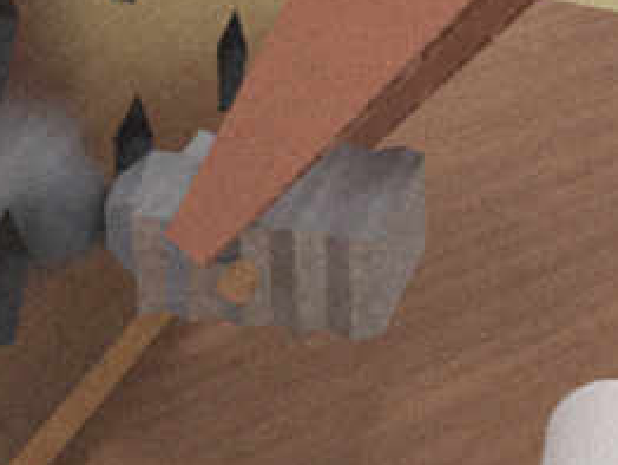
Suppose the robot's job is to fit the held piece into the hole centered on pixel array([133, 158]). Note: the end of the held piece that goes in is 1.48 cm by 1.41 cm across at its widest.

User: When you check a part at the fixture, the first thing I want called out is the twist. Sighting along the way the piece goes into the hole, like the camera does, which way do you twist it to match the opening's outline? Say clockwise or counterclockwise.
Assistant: clockwise
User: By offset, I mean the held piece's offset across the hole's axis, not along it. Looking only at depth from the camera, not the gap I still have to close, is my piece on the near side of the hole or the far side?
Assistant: It's on the near side.
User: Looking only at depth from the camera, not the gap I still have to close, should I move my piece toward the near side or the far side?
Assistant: Toward the far side.
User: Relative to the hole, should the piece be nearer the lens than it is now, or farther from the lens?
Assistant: Farther
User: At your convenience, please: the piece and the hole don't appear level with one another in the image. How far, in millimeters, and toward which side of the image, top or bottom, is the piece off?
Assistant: Toward the bottom, 6.8 mm
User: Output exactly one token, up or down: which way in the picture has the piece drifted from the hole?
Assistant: down
